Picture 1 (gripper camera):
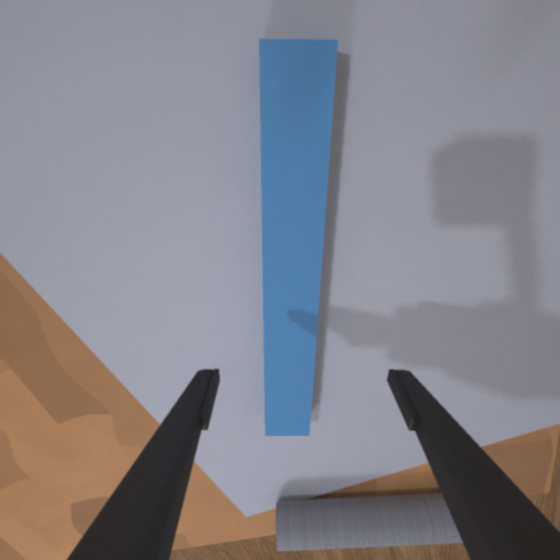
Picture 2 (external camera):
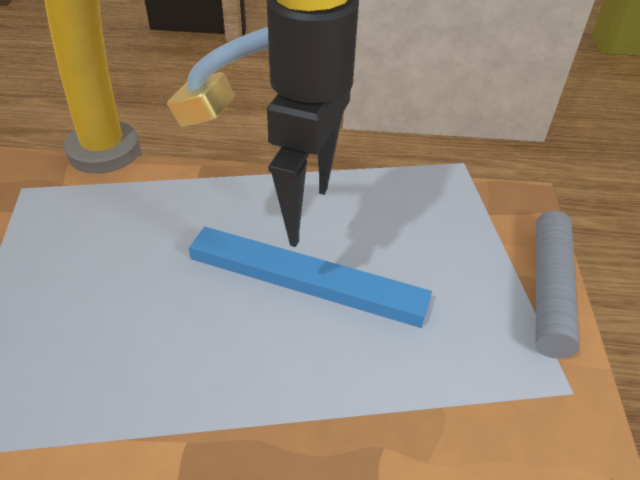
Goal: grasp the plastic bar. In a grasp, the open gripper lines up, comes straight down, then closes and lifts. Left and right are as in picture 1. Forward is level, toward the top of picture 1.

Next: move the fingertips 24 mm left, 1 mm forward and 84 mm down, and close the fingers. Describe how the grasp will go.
A finger hits the plastic bar on the way in.

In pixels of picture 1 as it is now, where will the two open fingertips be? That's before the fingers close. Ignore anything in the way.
[205, 283] and [309, 283]
